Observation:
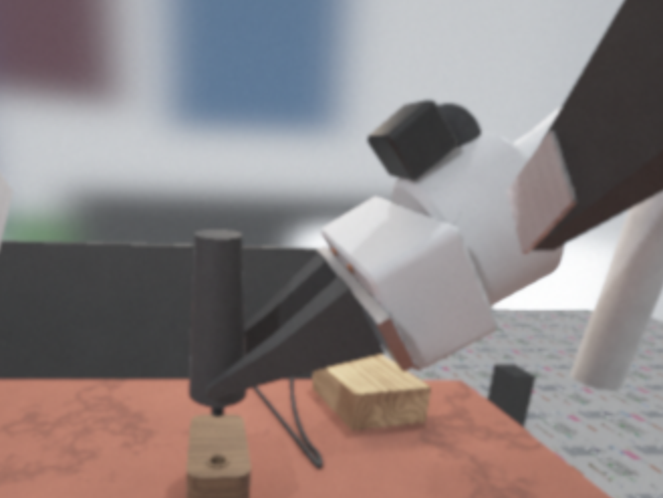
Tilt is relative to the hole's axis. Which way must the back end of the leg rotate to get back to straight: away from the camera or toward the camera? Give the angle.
Away from the camera, 6°
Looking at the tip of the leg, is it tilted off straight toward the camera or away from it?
Away
